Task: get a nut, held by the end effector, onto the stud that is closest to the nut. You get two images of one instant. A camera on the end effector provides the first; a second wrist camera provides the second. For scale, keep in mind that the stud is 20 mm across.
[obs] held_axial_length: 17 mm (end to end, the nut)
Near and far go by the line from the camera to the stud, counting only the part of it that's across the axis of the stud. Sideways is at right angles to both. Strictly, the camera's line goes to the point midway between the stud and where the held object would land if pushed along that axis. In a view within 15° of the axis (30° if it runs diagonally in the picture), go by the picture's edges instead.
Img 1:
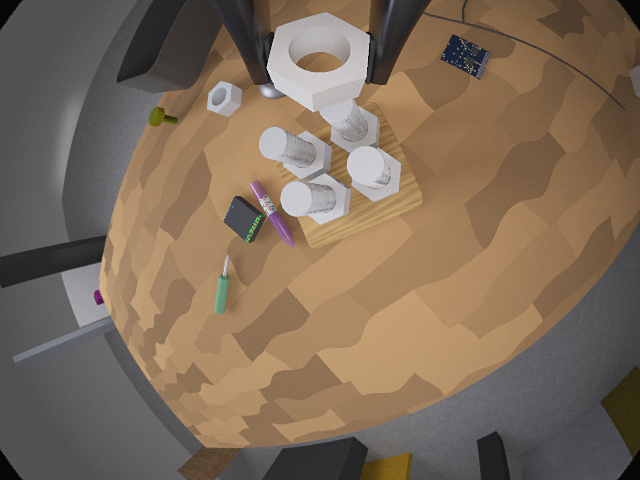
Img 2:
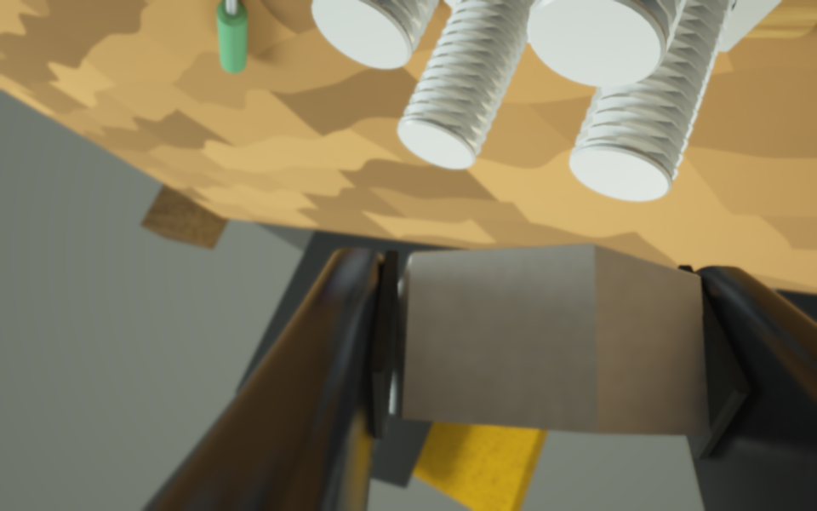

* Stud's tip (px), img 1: x=335, y=104
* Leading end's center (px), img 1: x=319, y=71
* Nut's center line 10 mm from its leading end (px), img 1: x=319, y=58
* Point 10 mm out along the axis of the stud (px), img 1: x=329, y=97
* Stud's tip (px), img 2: x=592, y=45
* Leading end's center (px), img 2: x=532, y=279
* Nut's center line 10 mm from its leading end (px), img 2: x=532, y=361
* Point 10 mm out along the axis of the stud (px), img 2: x=568, y=104
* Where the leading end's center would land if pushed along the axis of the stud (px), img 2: x=619, y=52
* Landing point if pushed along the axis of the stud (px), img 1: x=342, y=103
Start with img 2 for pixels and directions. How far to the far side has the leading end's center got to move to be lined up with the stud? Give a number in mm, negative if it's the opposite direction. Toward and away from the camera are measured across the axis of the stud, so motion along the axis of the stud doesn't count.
0.2
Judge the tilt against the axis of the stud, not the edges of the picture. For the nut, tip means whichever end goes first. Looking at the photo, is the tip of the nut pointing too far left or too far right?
It's pointing too far left.
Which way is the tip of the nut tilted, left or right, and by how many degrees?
Left, 20 degrees
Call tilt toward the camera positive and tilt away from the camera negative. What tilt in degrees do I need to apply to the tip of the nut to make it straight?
-3°
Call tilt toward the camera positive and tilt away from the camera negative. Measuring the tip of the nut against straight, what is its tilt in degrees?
+3°
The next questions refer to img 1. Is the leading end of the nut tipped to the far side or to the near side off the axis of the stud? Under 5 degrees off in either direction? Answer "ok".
Far side
